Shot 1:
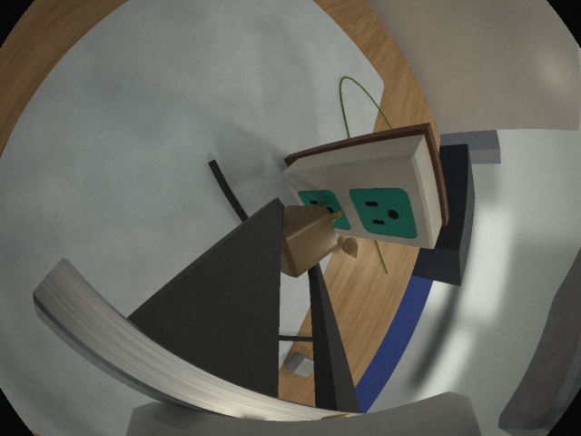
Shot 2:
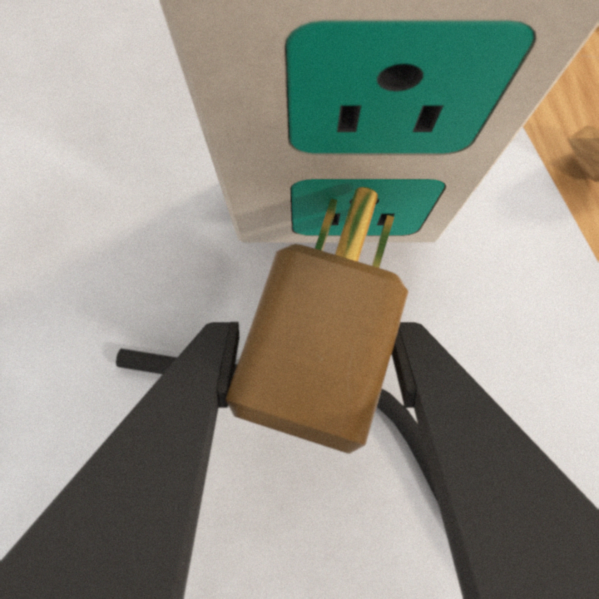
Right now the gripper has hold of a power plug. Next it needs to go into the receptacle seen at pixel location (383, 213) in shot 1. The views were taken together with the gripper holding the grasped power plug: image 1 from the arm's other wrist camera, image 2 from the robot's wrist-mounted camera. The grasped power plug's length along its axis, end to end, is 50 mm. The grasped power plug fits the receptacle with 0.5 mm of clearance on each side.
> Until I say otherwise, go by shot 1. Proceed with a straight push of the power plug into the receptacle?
No. Swing the power plug's tail end 13° to the right and 12° further from the camera, pivoting on its tip. Shift the power plug 23.8 mm to the right and 24.9 mm nearer to the camera. Then guide it straight in.
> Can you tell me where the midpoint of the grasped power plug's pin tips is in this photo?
(332, 212)
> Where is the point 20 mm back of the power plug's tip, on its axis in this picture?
(310, 226)
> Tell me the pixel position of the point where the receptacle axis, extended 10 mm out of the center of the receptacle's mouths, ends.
(375, 227)
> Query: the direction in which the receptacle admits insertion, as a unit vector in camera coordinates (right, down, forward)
[0.64, -0.66, 0.40]
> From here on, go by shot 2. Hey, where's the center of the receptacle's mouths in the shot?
(393, 101)
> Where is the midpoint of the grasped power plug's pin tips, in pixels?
(363, 202)
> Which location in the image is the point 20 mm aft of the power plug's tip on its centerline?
(336, 290)
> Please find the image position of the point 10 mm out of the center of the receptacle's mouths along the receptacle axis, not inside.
(395, 161)
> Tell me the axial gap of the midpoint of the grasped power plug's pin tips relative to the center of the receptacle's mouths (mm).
2.2
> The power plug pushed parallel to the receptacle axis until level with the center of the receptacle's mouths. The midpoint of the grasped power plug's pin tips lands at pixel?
(363, 193)
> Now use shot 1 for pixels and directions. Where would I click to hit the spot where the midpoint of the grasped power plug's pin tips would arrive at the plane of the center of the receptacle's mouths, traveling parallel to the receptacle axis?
(334, 210)
